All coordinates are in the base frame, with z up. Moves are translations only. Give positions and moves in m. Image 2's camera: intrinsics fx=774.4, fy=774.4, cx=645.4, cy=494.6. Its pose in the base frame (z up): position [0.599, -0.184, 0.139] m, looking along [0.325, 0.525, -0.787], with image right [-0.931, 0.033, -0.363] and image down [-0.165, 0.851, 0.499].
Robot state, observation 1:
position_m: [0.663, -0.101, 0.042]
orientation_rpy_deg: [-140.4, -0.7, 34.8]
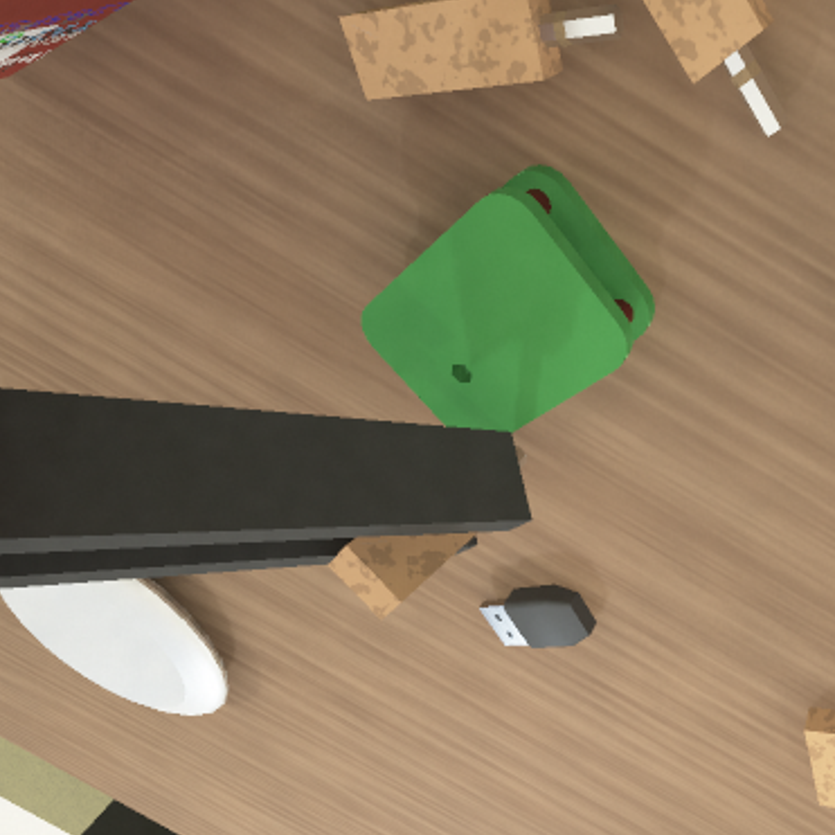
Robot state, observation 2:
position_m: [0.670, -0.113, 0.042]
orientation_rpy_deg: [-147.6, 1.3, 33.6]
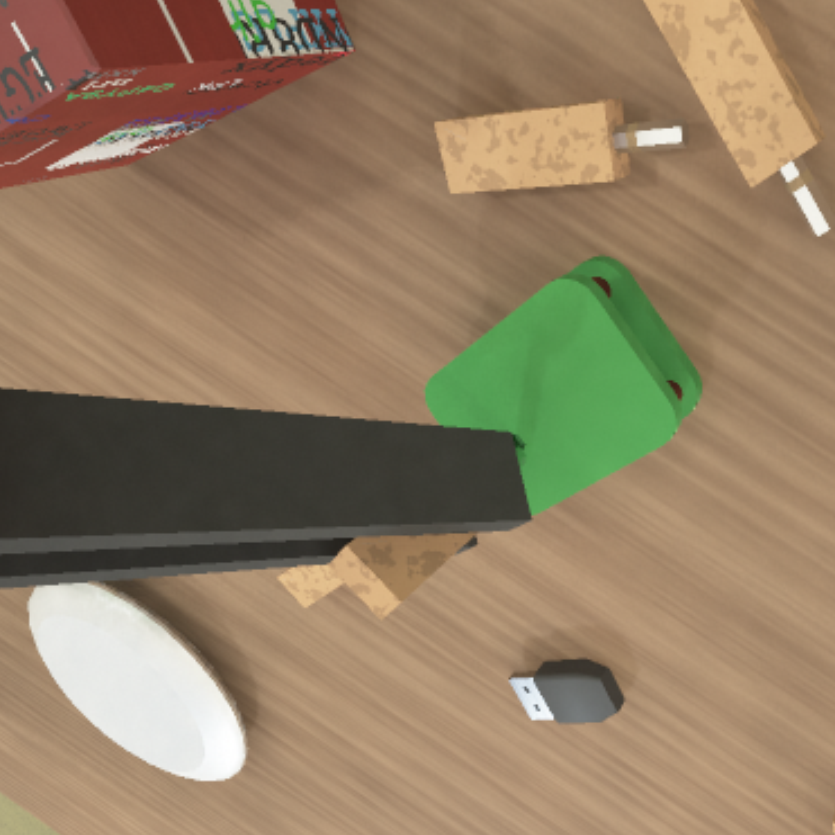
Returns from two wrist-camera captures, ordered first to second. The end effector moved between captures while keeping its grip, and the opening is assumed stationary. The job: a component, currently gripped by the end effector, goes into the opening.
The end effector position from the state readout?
[0.670, -0.113, 0.042]
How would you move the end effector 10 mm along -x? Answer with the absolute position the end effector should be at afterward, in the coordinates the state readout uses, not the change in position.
[0.660, -0.113, 0.042]
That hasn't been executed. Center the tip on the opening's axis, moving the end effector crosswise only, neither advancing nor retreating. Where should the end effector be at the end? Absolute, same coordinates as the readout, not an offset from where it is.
[0.671, -0.115, 0.042]
